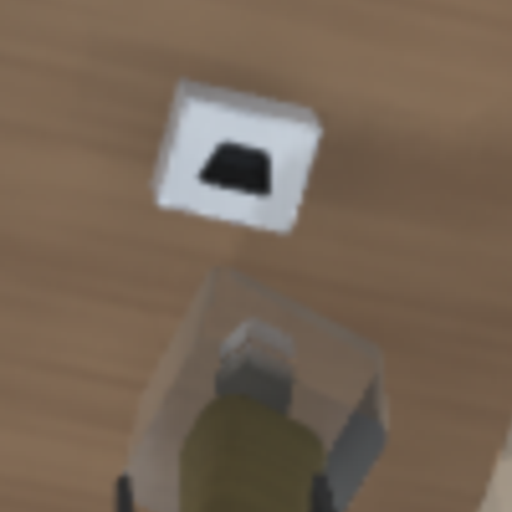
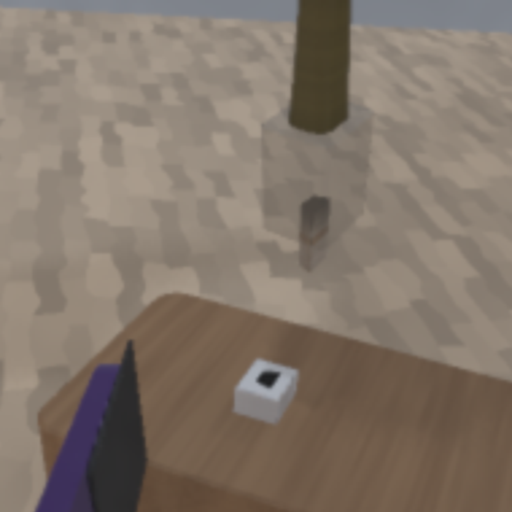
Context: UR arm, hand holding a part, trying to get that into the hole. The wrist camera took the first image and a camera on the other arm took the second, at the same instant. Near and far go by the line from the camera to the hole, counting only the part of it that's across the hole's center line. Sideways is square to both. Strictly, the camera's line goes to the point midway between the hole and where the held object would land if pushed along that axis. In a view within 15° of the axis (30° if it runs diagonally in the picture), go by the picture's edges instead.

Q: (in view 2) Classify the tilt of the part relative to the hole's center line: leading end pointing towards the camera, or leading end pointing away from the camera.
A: Away
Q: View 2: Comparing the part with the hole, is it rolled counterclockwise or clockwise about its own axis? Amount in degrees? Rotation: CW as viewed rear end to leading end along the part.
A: 12° clockwise
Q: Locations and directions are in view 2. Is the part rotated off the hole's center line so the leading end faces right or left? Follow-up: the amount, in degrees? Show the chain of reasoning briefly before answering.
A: Leading end at (311,261)
30 mm back along its center line: (320,92)
If it were straight, that would be at (335,81)
The difference has a component of 14.1 px left
At about 6.53 px/mm, that's 14.1 / 6.53 = 2.2 mm
Its rear end leans asin(2.2 / 30) = 4° that way, so its leading end points right
=> 4° right
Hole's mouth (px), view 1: (239,168)
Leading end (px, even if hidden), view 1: (263,345)
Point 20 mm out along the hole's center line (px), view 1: (269,242)
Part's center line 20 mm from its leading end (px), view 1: (254,431)
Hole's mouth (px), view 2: (267,378)
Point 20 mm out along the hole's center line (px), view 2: (276,290)
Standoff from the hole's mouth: 27.2 mm
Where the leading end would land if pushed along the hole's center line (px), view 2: (294,385)
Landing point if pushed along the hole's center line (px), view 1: (224,233)
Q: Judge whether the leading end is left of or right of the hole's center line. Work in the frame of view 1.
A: Left
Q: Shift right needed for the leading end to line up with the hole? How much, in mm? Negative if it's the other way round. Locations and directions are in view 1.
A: 3.2
